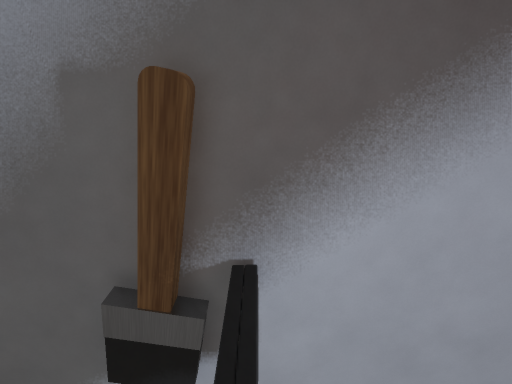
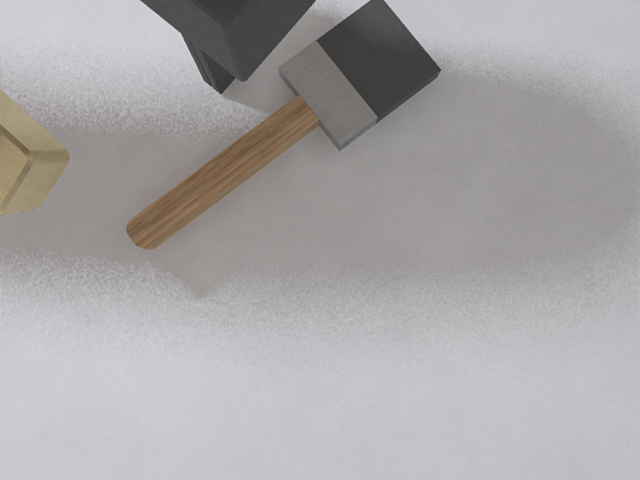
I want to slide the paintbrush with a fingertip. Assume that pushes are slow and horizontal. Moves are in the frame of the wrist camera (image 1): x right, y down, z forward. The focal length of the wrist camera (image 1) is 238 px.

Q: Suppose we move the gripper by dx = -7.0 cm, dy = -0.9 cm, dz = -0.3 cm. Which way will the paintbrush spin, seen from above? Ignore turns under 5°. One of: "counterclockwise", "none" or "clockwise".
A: counterclockwise
